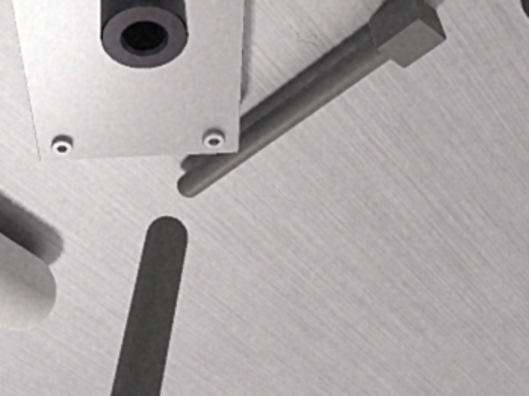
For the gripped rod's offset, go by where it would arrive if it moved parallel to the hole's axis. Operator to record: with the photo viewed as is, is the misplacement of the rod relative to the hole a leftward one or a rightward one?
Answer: Rightward
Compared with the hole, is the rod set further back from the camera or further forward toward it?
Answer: Further back
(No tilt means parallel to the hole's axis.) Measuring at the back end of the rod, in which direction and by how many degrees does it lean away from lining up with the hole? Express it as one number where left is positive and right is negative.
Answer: +12°
